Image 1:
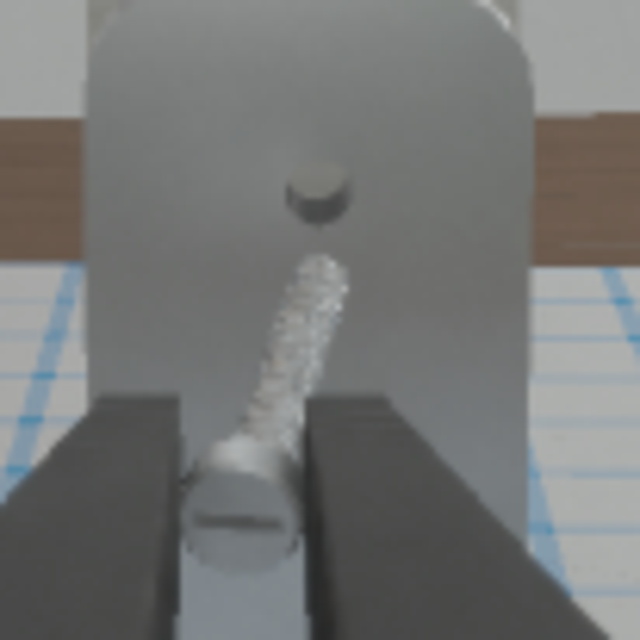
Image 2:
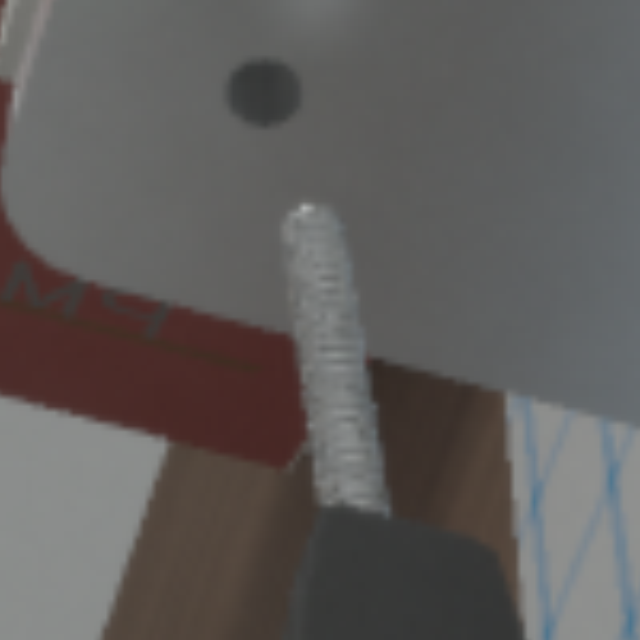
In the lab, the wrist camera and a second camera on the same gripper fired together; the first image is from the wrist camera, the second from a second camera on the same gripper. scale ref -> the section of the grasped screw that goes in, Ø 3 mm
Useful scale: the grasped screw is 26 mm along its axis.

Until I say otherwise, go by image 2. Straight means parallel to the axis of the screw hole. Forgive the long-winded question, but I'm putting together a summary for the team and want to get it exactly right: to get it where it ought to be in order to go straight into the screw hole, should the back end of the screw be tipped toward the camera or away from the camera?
Toward

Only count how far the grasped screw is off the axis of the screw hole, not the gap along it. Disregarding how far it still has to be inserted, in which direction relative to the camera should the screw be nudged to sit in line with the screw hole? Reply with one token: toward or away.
toward

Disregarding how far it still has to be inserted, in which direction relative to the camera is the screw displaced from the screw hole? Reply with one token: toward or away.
away

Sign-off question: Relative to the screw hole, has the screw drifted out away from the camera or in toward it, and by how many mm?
Out away from the camera, 1 mm

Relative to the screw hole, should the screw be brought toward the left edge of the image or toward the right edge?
It should be brought toward the left edge.

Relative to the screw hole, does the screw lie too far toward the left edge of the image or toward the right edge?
It lies too far toward the right edge.

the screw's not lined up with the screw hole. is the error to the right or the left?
to the right

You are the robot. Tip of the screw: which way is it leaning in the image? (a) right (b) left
b
